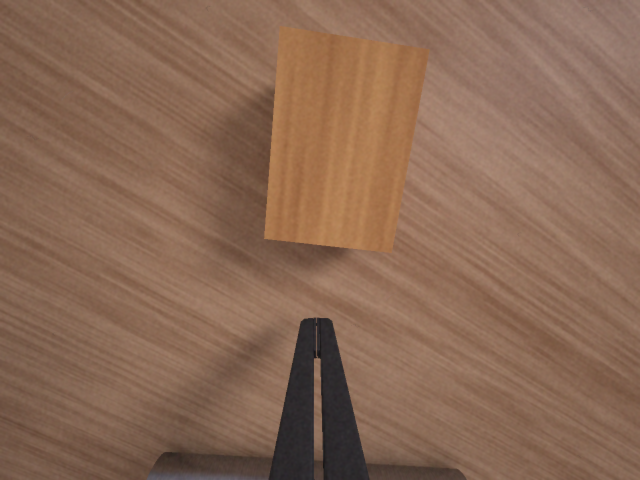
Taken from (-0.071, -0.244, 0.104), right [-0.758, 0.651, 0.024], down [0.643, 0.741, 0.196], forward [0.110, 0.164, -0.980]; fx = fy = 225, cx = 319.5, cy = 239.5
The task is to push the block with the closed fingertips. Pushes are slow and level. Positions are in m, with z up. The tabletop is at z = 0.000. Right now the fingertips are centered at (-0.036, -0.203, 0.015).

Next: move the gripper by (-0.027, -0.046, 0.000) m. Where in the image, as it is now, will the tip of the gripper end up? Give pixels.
(291, 198)

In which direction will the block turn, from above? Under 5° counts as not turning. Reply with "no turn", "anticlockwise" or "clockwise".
clockwise
